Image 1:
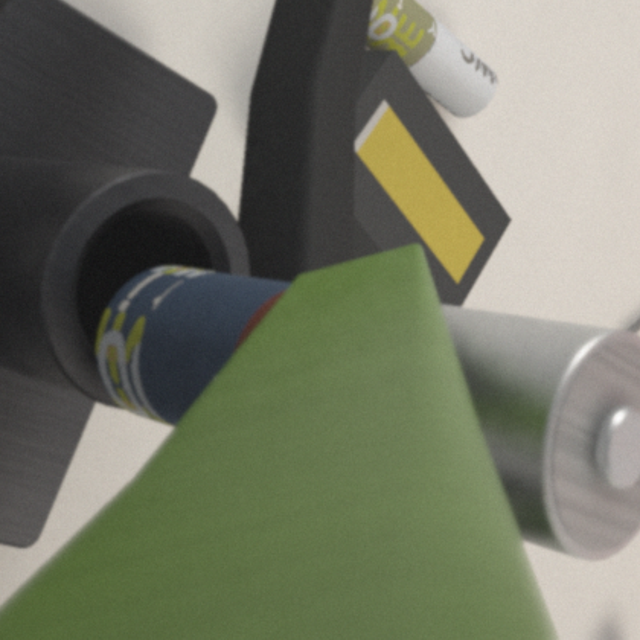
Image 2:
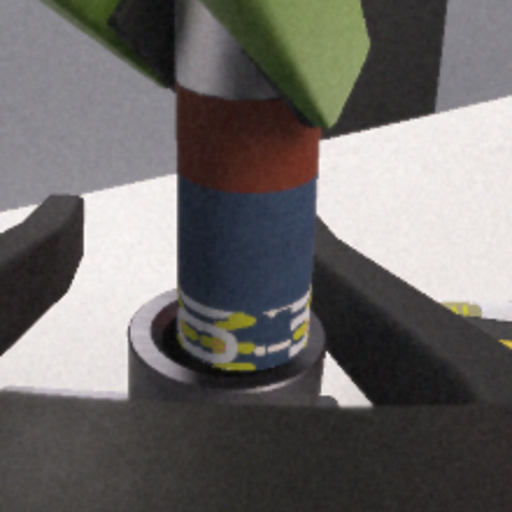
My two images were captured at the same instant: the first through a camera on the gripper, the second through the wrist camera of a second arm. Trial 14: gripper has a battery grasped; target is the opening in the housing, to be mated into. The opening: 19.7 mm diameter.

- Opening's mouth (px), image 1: (155, 290)
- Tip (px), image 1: (163, 341)
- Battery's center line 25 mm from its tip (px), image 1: (294, 371)
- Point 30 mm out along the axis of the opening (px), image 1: (317, 326)
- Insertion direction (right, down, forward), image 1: [-0.73, -0.06, 0.68]
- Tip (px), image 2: (242, 335)
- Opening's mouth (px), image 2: (227, 330)
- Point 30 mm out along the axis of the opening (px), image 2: (237, 142)
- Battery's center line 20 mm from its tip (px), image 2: (246, 207)
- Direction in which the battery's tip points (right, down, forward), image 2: [-0.01, 0.95, 0.31]
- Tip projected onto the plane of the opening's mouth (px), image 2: (241, 352)
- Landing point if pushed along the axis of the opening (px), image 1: (150, 337)
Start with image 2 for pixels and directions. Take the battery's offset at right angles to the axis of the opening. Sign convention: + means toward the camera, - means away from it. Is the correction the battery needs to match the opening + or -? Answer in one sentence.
The correction is -.
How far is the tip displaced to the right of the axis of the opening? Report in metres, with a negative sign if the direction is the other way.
0.0023
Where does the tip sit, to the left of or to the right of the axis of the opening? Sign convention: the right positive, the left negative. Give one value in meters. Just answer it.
0.0023
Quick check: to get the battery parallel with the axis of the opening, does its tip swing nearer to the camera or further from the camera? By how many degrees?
1.2 degrees further
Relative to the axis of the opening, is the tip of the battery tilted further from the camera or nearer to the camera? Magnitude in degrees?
1.2 degrees nearer
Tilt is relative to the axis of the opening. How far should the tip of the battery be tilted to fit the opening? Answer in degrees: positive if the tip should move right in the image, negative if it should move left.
-1.7°
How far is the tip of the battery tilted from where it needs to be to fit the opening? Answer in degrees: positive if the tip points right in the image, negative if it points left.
+1.7°
